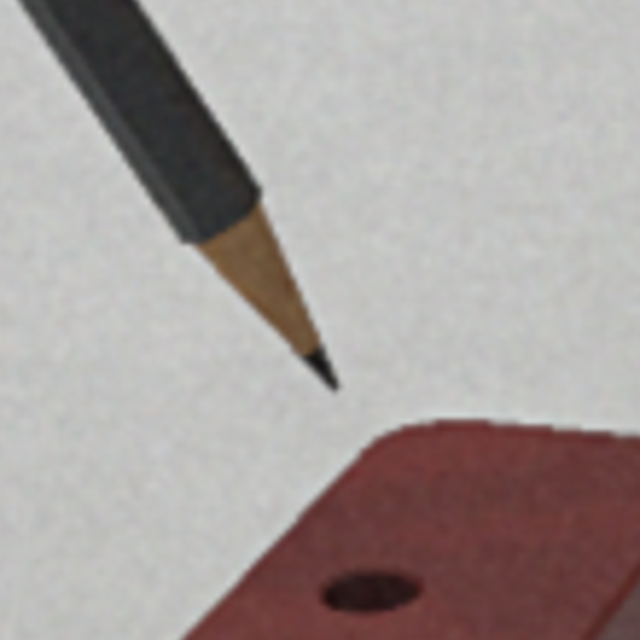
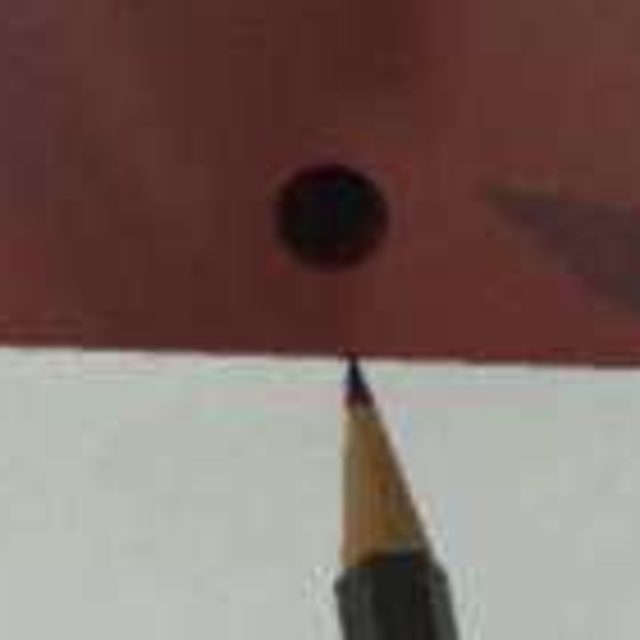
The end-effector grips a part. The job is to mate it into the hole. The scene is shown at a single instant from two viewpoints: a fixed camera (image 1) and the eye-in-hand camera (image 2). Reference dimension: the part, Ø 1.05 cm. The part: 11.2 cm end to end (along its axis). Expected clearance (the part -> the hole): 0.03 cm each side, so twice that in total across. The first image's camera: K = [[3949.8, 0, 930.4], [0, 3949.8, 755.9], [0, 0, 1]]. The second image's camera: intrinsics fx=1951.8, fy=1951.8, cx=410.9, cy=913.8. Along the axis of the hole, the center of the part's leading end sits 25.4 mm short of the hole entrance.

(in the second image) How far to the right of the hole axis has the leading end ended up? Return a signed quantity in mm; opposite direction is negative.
2.5

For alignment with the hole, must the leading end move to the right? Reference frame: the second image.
no

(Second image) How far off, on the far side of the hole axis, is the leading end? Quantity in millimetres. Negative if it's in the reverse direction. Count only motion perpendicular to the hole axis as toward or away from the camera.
0.8

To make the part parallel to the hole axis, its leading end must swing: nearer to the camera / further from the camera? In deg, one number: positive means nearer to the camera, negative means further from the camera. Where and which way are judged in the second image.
-25

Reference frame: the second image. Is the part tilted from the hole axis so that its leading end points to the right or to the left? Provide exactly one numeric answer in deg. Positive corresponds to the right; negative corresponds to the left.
-10
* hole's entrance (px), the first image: [370, 590]
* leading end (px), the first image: [337, 389]
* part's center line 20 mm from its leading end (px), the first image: [237, 240]
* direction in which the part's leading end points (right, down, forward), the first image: [0.46, 0.75, 0.47]
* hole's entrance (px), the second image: [331, 220]
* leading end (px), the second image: [352, 360]
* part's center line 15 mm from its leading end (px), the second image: [376, 500]
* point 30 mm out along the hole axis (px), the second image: [325, 378]
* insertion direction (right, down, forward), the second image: [-0.01, -0.73, 0.68]
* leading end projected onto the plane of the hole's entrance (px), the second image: [355, 228]
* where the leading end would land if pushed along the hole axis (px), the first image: [355, 598]

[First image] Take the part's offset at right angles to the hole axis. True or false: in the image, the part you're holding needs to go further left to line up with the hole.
False

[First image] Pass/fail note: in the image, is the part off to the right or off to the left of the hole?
Off to the left

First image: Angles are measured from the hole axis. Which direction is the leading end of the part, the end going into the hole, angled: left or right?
right

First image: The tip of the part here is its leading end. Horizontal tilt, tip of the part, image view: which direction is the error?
Right
